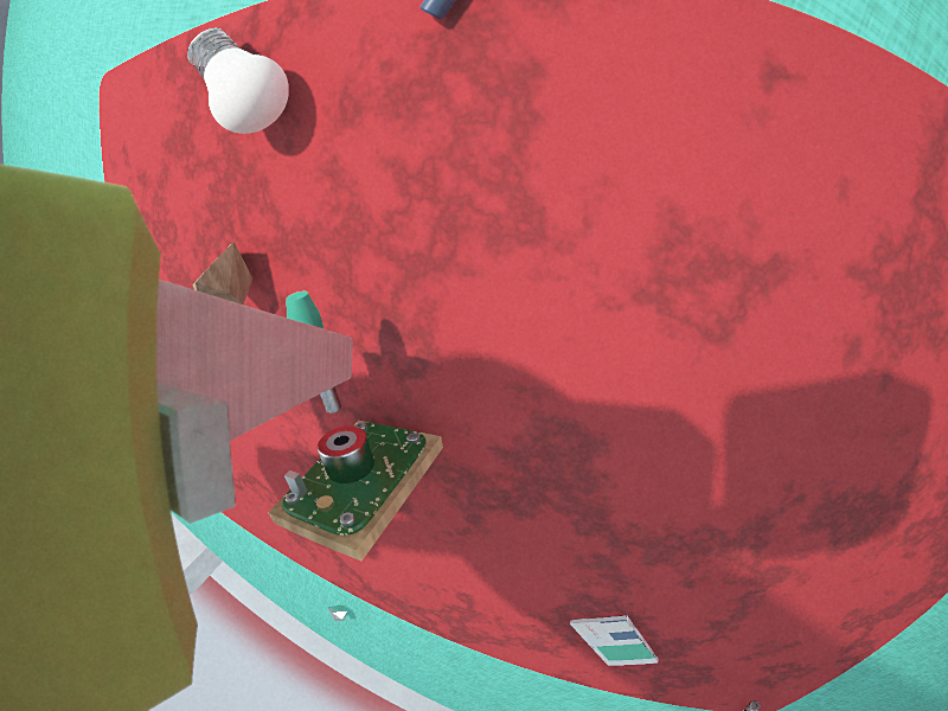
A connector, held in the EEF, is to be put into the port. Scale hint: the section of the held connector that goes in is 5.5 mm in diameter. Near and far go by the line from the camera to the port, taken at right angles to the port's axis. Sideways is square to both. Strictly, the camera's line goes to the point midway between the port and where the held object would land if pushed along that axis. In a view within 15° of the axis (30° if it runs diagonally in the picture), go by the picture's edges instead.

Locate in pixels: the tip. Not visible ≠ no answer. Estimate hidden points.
(334, 409)
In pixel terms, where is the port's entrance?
(341, 440)
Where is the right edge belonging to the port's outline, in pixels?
(349, 438)
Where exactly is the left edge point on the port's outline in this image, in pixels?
(333, 443)
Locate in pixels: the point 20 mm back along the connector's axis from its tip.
(316, 358)
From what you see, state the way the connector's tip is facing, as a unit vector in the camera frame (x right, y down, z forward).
[0.11, 0.85, 0.52]
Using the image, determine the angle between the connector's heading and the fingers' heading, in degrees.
62
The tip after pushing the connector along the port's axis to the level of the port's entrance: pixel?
(343, 439)
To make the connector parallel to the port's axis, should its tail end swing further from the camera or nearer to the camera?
further
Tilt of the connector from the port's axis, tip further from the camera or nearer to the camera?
further
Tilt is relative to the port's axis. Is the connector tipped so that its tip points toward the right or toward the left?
Its tip points toward the right.
